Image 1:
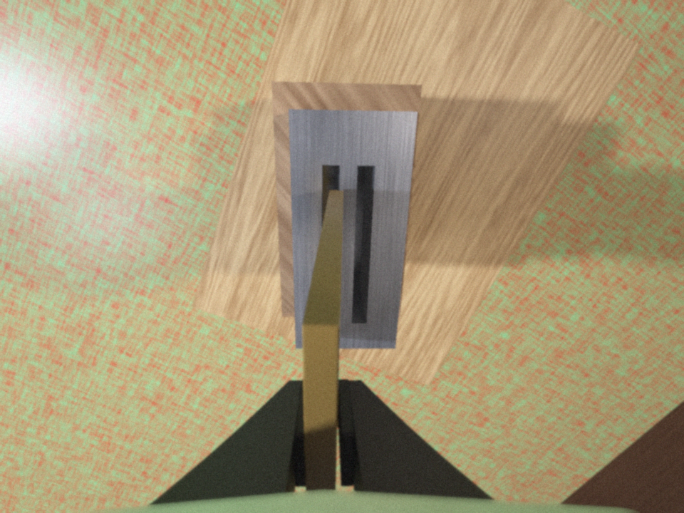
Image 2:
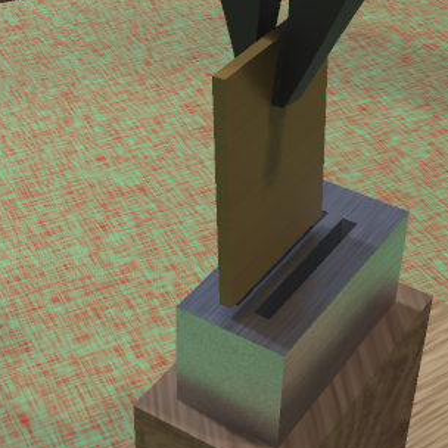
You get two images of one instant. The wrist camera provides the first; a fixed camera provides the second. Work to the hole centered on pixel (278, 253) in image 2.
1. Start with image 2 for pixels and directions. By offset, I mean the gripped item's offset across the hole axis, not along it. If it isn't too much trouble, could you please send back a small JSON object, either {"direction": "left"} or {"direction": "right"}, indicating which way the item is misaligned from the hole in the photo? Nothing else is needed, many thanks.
{"direction": "left"}
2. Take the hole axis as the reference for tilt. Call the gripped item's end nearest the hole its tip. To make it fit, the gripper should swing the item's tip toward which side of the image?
Left
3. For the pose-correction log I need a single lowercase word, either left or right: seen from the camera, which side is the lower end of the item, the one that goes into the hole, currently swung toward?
right
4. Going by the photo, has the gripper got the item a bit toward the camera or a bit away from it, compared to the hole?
A bit toward the camera, 8 mm.
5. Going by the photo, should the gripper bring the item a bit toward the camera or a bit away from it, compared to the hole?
A bit away from the camera, 8 mm.
